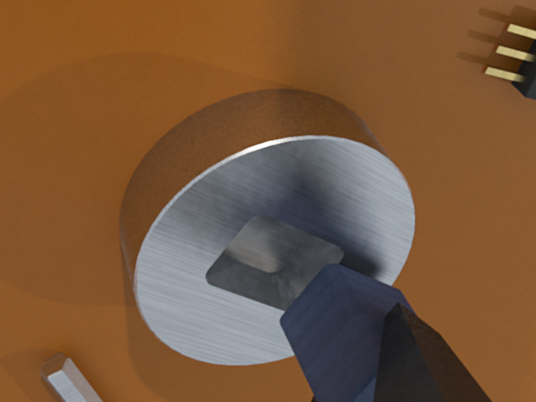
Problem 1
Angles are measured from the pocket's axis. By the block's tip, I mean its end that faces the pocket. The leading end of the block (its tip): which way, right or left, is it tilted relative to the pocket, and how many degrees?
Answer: Left, 1.6°

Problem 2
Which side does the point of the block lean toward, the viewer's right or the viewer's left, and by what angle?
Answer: The viewer's left, 1.6°

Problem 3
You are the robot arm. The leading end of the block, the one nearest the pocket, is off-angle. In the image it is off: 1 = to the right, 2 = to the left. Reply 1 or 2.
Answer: 2

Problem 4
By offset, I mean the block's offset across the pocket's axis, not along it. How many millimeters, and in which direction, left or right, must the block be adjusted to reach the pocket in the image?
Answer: 8 mm, left

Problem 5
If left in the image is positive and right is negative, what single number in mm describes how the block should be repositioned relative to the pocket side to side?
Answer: +8 mm

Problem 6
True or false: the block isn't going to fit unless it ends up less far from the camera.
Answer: True

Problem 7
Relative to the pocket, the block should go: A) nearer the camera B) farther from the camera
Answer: A

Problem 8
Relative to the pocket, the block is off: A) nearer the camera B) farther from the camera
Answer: B
